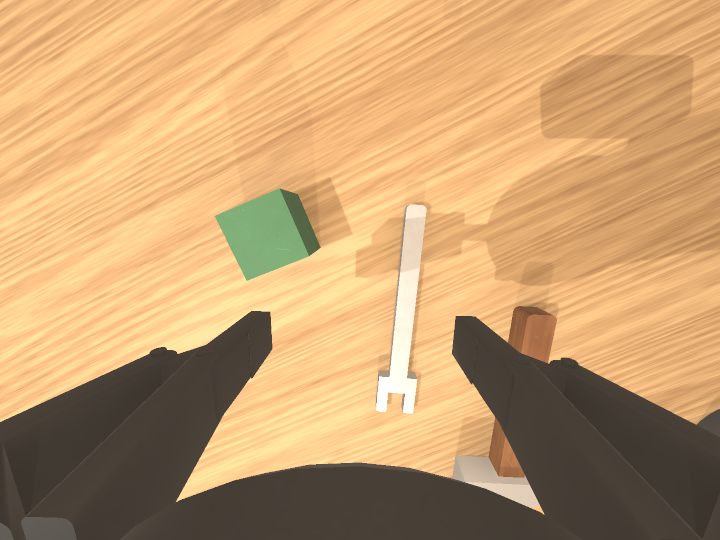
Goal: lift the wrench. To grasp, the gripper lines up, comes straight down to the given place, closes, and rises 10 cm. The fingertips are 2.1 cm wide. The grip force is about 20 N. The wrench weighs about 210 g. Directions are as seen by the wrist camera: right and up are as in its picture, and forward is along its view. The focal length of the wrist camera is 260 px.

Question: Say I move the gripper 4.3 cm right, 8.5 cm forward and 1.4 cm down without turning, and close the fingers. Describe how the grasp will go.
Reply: It's held firmly, and lifts cleanly.

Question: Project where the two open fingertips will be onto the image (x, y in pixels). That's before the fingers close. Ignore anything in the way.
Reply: (356, 323) and (468, 326)

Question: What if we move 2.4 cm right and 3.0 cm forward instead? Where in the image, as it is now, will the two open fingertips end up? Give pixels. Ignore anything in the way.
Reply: (326, 319) and (475, 323)

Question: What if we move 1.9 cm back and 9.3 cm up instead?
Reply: (257, 129) and (469, 132)
